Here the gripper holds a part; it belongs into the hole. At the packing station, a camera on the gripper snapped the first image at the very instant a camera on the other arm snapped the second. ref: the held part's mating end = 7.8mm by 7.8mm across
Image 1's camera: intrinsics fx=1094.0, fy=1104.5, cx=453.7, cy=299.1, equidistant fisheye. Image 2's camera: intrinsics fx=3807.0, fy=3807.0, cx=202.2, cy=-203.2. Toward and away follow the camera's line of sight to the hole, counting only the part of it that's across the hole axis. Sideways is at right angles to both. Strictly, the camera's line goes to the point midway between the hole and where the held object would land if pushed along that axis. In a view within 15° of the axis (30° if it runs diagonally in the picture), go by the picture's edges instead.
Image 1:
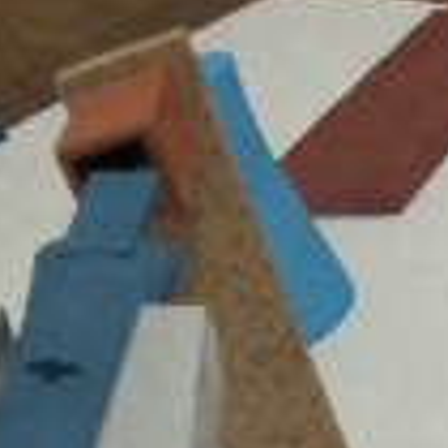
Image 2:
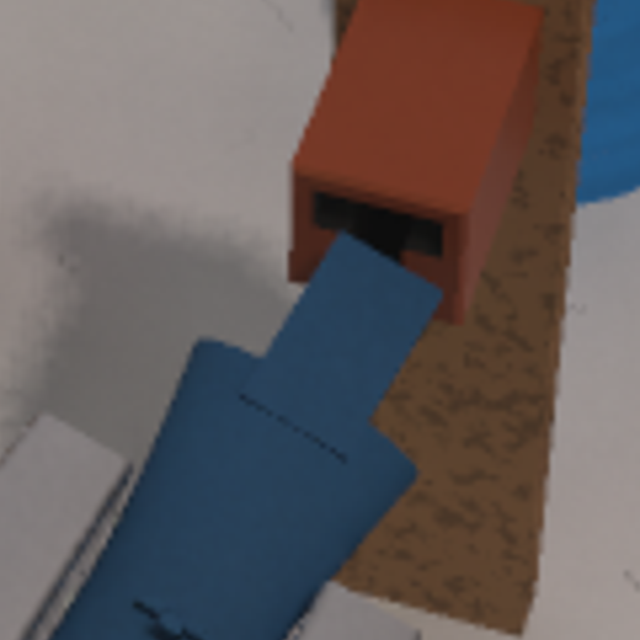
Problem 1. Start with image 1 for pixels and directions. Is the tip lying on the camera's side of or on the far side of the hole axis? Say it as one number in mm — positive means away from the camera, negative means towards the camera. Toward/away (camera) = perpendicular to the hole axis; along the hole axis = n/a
0.7

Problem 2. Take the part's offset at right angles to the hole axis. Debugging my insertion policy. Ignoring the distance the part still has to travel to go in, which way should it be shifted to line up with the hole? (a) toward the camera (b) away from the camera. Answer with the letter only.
a

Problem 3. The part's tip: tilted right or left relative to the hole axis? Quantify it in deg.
3 deg right

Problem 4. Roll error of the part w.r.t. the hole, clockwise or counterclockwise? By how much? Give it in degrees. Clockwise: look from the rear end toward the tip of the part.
15 deg clockwise

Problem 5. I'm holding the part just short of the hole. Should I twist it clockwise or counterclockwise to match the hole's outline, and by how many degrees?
Counterclockwise, 15 degrees.

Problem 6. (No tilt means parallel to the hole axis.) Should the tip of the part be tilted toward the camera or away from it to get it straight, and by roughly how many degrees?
Away from the camera, 16°

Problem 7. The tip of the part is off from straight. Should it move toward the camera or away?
away

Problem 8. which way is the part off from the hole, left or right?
right

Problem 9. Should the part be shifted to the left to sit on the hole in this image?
Yes
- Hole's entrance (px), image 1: (121, 183)
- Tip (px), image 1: (132, 198)
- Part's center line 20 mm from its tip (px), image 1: (84, 328)
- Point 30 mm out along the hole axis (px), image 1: (76, 328)
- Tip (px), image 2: (382, 282)
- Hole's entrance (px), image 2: (375, 249)
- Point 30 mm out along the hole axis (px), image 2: (233, 619)
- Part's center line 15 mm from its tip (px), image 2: (270, 467)
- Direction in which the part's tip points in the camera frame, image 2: [0.50, -0.72, 0.49]
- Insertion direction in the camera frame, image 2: [0.32, -0.66, 0.68]
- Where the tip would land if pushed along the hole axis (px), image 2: (387, 269)
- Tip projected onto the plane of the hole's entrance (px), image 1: (133, 193)
